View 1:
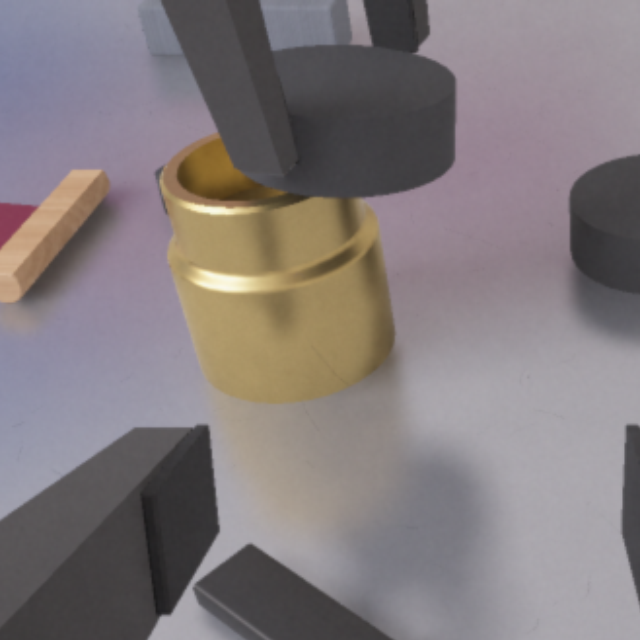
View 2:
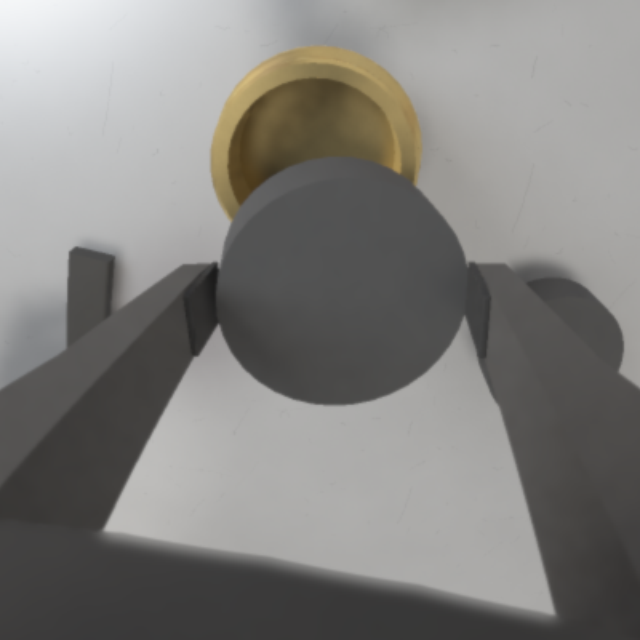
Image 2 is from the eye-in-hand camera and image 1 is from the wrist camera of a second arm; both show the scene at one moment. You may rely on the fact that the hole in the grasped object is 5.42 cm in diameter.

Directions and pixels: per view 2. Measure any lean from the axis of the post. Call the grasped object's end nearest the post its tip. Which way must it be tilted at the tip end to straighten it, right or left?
right

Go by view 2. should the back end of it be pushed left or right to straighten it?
left

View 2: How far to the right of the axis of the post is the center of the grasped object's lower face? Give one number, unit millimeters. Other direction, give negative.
+8.1

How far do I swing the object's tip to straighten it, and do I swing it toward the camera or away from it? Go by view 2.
3°, away from the camera

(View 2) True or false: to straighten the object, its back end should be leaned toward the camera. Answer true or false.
true

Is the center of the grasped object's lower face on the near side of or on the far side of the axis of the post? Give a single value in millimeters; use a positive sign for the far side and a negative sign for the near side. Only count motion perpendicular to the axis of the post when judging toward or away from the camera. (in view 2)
+24.8

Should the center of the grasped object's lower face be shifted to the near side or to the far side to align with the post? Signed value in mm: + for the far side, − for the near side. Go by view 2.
-24.8
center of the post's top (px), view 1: (257, 162)
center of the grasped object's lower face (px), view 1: (345, 153)
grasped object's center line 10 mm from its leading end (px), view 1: (343, 115)
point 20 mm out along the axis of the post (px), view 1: (240, 89)
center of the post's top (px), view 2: (313, 165)
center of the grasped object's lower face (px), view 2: (335, 267)
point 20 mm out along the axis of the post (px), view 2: (309, 182)
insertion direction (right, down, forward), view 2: [-0.07, -0.39, 0.92]
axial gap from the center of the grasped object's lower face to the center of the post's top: 4.0 mm
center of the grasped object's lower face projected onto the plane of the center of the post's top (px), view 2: (335, 262)
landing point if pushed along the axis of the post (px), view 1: (347, 168)
